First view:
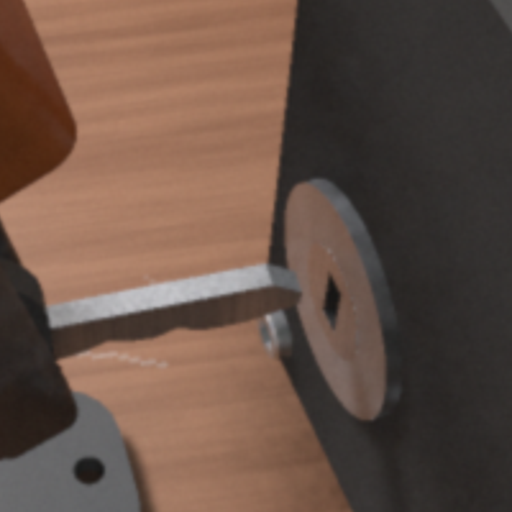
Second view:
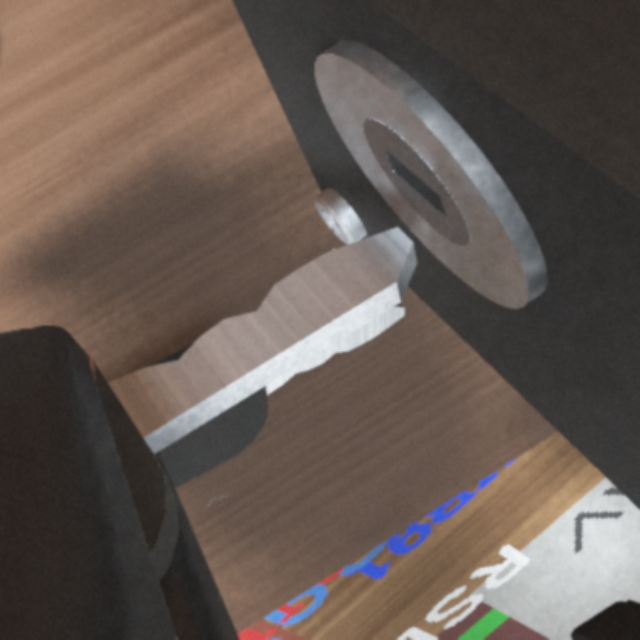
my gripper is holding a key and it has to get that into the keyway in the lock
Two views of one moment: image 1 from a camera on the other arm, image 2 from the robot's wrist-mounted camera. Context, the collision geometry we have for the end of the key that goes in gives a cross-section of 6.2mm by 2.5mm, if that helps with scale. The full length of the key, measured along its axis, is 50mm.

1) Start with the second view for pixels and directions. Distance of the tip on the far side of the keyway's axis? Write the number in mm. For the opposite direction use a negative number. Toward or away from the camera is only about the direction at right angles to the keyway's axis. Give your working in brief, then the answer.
The second view: tip at (407, 245), keyway at (415, 182)
The first view: tip at (297, 287), keyway at (332, 302)
Let g be the gap along the axis, d the offset away from the second view's camera, and s the offset downward in the second view
s ≈ 3.4 mm
In the second view it looks 3.3 mm out along the axis: 0.97 g + 0.24 d = 3.3
In the first view it looks -2.3 mm across the axis (down is positive): 1.0 d + 0.05 s = -2.3
Solving: g = 4.0 mm, d = -2.5 mm
=> -2.5

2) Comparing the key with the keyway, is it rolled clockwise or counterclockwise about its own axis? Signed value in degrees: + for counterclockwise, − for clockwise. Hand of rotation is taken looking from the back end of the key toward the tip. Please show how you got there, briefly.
Across its tip, its midline runs from (400, 237) to (415, 252)
Matched to the keyway, that would run from (400, 237) to (415, 252)
So it's rolled about 0°
=> 0

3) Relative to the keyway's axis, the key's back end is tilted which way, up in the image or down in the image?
up

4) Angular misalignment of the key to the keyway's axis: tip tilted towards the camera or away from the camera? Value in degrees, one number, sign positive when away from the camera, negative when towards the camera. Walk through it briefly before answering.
If it were straight, the key would be seen about 78° from end-on
It's seen about 74° from end-on
Its back end leans 78 - 74 = 4° towards the camera, so its tip points away from the camera
=> +4

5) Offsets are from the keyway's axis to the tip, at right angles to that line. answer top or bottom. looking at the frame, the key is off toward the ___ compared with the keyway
bottom

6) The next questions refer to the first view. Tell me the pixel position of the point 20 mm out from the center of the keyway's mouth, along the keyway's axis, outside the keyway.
(142, 356)

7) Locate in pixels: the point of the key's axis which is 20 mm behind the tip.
(95, 326)

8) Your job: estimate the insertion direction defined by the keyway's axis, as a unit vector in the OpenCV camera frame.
[0.95, -0.27, 0.14]

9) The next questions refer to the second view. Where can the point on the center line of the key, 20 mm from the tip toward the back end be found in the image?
(179, 385)

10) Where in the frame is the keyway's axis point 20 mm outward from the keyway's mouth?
(207, 338)

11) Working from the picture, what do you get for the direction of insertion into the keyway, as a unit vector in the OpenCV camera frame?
[0.80, -0.60, -0.05]

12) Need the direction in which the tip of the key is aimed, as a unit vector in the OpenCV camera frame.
[0.85, -0.52, 0.02]

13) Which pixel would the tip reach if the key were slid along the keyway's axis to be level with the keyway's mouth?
(451, 212)

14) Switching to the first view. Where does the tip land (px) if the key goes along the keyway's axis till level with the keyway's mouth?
(336, 276)

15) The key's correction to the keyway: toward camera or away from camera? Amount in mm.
Away from camera, 3.5 mm.

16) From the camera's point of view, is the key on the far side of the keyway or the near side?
The near side
